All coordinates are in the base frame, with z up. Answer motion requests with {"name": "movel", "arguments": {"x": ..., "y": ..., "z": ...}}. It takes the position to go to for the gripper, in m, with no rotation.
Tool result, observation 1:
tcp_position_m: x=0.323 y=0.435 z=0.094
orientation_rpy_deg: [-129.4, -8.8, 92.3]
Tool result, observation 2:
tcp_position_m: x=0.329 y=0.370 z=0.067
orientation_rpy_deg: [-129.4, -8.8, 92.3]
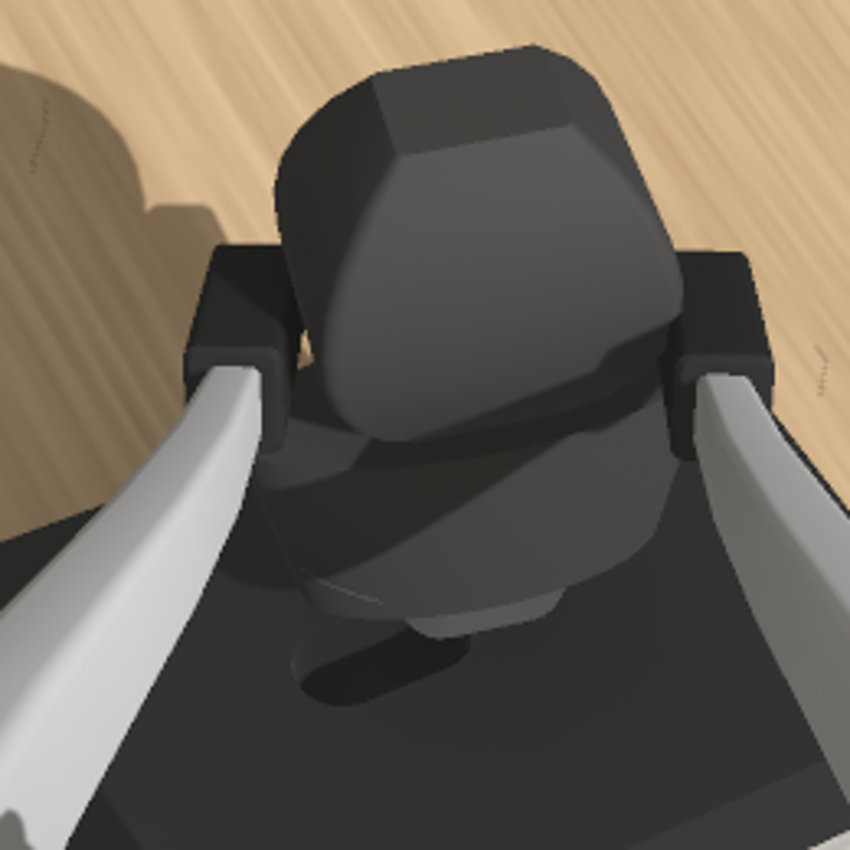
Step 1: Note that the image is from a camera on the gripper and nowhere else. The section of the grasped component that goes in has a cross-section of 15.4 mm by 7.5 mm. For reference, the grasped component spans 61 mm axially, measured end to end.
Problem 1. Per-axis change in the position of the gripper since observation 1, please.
x=0.006 y=-0.065 z=-0.027
